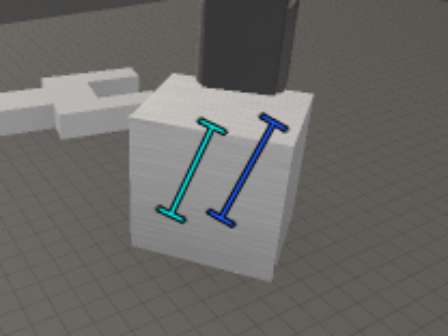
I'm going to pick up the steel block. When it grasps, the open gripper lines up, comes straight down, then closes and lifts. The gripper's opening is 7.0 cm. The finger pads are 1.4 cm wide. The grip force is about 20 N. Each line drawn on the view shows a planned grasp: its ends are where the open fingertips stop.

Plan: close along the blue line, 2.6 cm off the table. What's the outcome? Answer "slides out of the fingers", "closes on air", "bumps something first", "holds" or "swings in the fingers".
holds
